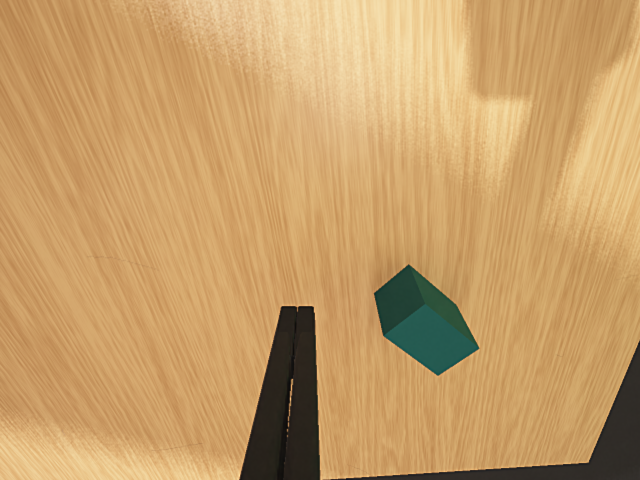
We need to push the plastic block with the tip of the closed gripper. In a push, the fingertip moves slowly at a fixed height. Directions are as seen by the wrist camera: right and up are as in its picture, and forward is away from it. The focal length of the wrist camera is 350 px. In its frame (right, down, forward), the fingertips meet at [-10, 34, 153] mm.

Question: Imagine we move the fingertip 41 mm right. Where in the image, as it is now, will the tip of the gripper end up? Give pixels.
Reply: [391, 316]

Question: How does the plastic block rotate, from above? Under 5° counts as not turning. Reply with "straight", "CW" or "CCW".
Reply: CW

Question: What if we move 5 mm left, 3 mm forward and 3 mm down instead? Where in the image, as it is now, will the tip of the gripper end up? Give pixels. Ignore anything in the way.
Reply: [287, 322]

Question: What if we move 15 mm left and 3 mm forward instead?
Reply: [263, 315]

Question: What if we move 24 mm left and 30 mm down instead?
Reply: [241, 385]

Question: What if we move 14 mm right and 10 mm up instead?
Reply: [329, 293]

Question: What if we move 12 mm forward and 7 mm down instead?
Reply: [299, 326]
